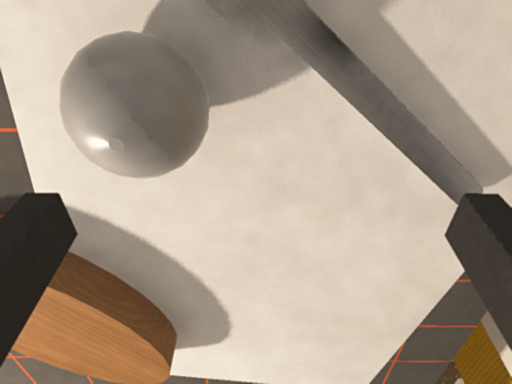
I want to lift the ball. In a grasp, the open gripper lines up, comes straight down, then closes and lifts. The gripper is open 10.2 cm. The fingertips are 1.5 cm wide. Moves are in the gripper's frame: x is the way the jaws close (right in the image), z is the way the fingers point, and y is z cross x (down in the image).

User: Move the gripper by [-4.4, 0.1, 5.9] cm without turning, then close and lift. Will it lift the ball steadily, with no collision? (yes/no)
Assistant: yes
